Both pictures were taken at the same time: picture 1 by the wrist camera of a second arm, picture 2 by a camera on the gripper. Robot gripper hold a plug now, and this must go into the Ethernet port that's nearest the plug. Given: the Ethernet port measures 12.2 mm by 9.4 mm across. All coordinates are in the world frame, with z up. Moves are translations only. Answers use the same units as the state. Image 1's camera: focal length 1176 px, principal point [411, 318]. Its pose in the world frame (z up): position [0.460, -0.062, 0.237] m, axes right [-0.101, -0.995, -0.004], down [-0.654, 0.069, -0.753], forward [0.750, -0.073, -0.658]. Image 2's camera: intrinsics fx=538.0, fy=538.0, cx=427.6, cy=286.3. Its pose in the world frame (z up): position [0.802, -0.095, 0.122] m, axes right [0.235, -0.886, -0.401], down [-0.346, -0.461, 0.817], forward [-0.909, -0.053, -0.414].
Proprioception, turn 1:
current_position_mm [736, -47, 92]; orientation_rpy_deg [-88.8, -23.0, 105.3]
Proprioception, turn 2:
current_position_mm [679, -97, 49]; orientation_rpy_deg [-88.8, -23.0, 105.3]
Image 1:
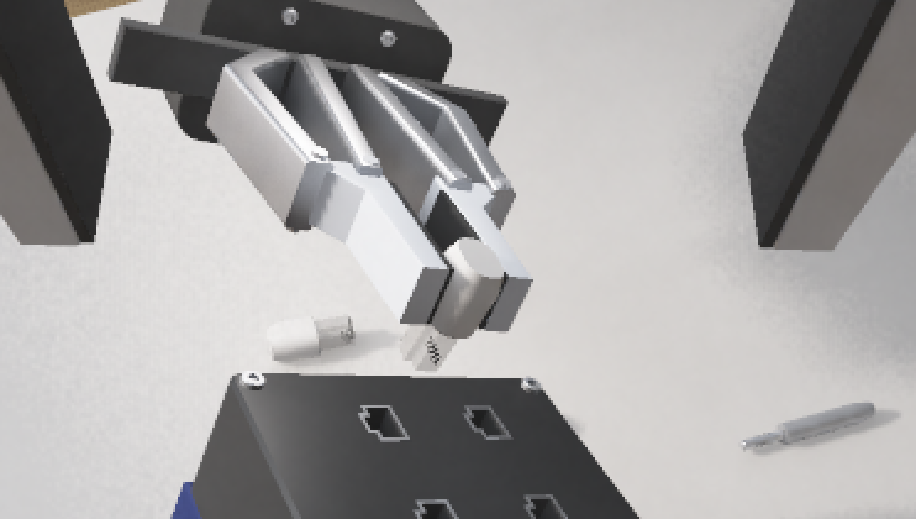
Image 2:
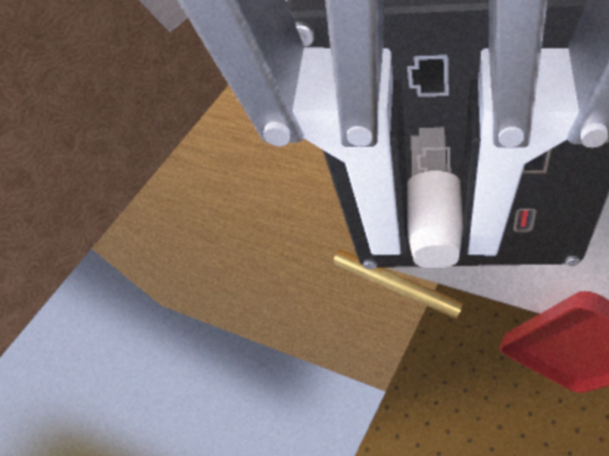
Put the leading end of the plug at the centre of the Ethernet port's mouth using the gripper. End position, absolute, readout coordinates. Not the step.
[677, -88, 27]
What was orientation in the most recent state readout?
[-88.8, -23.0, 105.3]
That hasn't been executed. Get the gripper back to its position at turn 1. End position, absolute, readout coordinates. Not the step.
[736, -47, 92]
